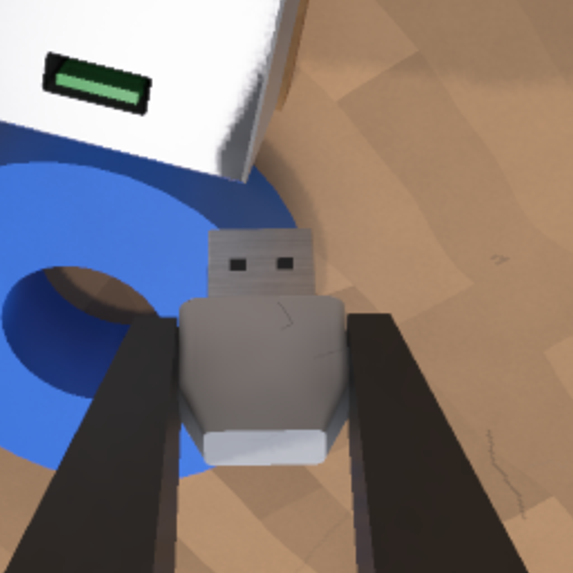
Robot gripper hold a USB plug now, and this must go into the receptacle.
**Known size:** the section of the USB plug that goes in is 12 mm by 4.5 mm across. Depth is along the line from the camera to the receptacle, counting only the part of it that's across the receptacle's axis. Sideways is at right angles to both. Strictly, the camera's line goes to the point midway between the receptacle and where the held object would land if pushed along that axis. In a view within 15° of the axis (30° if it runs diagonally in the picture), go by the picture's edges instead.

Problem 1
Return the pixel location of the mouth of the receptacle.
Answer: [96, 84]
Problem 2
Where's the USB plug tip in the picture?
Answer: [260, 240]
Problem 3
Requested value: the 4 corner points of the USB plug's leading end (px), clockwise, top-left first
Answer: [207, 228], [312, 226], [312, 252], [209, 255]
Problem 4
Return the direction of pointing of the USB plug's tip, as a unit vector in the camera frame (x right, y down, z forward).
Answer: [0.00, -0.76, 0.65]
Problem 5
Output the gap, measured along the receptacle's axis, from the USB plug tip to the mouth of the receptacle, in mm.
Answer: 3.6
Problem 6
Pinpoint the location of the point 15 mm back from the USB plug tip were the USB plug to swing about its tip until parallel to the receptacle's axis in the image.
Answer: [237, 306]
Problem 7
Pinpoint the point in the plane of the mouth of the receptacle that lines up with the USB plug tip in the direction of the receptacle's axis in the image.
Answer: [265, 226]
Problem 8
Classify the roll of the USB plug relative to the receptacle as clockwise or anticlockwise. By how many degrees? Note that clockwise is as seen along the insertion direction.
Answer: 11° anticlockwise
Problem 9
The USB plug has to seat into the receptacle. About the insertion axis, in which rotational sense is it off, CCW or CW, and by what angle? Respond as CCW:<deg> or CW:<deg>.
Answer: CCW:11
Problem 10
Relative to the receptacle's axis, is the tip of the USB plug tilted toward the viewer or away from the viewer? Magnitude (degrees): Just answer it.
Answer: 13° toward
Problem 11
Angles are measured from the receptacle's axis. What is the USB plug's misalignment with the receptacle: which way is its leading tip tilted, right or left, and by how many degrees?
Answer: Left, 17 degrees
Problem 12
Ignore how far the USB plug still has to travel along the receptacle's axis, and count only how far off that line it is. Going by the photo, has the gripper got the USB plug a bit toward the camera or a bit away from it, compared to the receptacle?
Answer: A bit away from the camera, 6.9 mm.
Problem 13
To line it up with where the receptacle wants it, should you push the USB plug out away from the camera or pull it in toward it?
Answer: Pull in
